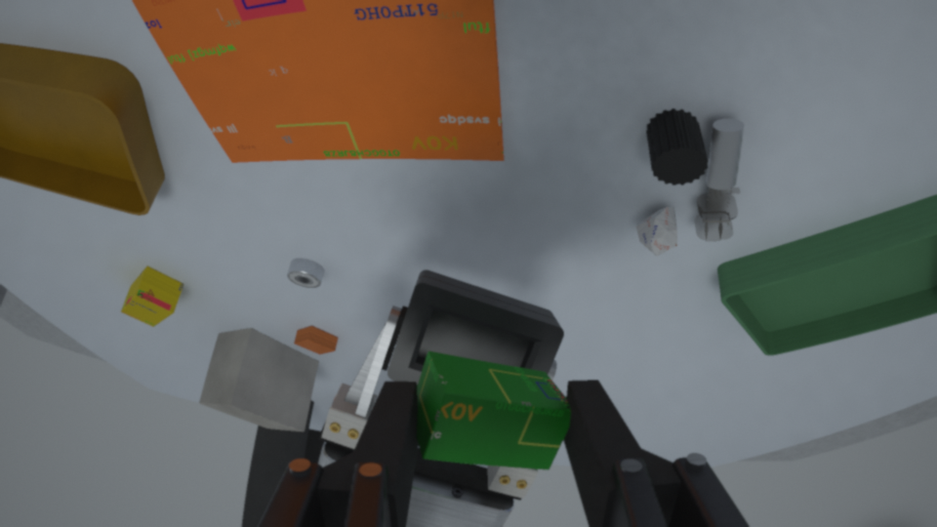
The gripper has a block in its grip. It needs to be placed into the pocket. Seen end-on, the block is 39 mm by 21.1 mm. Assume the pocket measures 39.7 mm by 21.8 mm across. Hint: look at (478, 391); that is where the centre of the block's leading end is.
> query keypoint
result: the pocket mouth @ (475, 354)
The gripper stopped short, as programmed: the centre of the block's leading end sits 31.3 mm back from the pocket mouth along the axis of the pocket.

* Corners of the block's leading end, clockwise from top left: (428, 350), (544, 371), (522, 426), (408, 410)
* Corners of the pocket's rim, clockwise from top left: (432, 311), (535, 344), (515, 395), (414, 364)
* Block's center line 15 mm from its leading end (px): (492, 417)
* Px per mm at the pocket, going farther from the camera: 2.5
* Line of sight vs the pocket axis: 21°
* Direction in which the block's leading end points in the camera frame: [-0.25, -0.30, 0.92]
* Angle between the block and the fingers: 15°
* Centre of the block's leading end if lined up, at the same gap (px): (478, 391)
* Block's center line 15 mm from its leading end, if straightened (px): (480, 414)
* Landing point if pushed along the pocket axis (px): (475, 354)
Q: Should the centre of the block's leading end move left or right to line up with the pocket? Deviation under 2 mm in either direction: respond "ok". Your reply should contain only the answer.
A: ok
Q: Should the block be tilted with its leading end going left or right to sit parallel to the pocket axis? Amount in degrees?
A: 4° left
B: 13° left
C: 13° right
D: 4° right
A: C
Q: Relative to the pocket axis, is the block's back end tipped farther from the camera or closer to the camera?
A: Farther
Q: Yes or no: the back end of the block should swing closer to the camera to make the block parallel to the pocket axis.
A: Yes
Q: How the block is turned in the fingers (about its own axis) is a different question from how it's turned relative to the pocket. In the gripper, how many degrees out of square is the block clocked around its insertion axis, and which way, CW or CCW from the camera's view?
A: 18° CW
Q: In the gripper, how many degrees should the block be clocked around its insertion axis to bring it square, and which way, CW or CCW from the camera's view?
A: 18° CCW
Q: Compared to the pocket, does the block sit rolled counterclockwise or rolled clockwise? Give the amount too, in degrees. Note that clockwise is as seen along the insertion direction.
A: 1° counterclockwise
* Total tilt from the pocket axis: 15°
